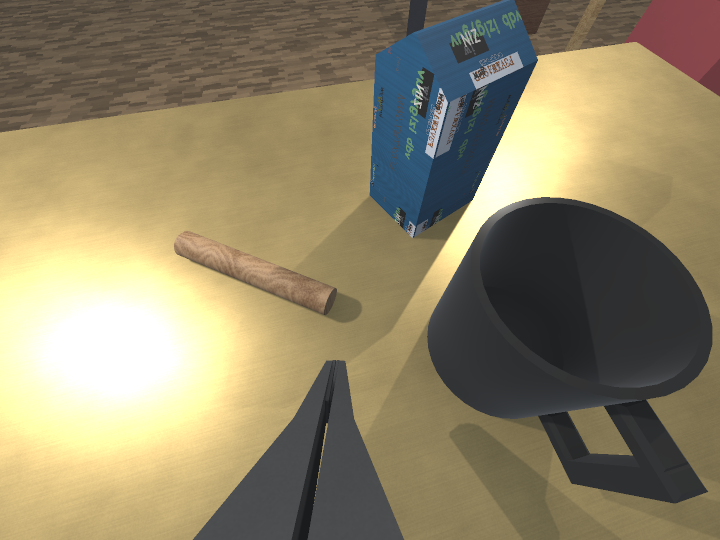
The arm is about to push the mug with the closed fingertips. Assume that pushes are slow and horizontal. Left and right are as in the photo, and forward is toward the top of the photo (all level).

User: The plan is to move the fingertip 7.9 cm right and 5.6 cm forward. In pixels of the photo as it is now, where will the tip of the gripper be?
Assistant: [497, 255]

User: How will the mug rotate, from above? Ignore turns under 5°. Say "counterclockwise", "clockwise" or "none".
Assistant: clockwise

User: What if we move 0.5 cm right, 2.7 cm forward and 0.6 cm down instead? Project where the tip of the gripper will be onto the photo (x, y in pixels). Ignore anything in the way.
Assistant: [350, 312]

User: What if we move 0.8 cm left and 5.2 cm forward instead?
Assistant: [323, 261]

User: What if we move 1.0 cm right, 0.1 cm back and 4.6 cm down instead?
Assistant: [360, 389]

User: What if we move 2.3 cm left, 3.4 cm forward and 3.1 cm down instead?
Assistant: [301, 318]
